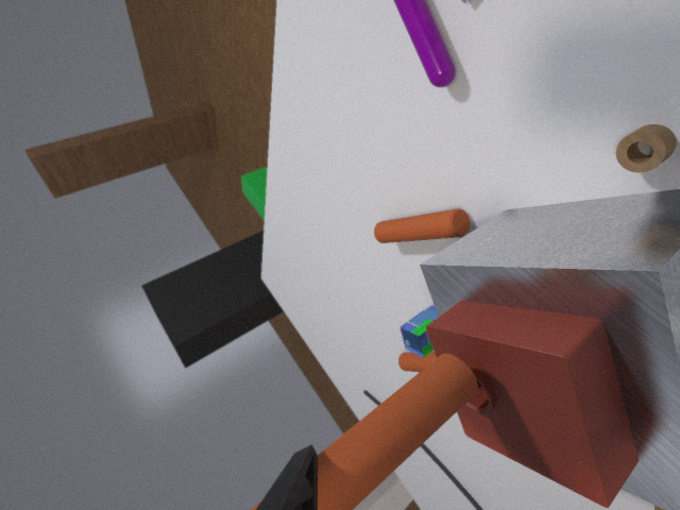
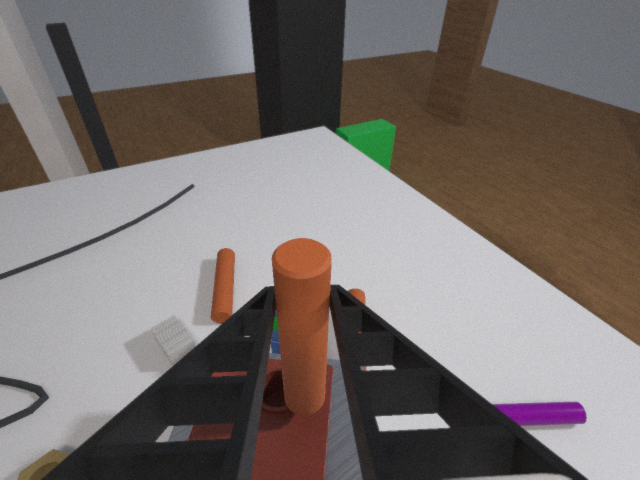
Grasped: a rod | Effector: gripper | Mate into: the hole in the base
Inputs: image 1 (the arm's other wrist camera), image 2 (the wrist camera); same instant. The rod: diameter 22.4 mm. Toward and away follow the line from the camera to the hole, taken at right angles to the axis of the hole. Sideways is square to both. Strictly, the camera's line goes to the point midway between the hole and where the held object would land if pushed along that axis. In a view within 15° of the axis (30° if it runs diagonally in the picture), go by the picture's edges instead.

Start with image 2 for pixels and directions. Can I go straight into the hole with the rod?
No. Shift the rod 14.7 mm left and 11.2 mm to the far side. Then guide it straight in.

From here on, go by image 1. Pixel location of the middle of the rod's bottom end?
(459, 372)

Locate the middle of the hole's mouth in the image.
(467, 389)

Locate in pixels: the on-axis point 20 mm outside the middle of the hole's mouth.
(440, 413)

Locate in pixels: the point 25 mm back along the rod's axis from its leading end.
(422, 404)

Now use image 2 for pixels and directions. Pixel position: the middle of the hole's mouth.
(277, 387)

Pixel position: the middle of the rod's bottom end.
(304, 396)

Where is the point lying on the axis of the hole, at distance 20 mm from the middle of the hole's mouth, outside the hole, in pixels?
(275, 368)

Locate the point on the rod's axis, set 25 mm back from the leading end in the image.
(304, 371)

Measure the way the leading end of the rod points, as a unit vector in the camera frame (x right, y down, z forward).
[-0.02, 0.77, 0.63]

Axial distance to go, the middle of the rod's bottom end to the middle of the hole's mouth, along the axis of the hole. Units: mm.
7.2 mm

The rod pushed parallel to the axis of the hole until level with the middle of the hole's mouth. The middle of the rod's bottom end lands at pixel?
(304, 402)

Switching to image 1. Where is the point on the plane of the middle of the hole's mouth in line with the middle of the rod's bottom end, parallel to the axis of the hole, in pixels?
(469, 364)

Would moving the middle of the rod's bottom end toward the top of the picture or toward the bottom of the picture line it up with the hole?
down

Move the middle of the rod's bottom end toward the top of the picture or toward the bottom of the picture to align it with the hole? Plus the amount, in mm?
7.7 mm down
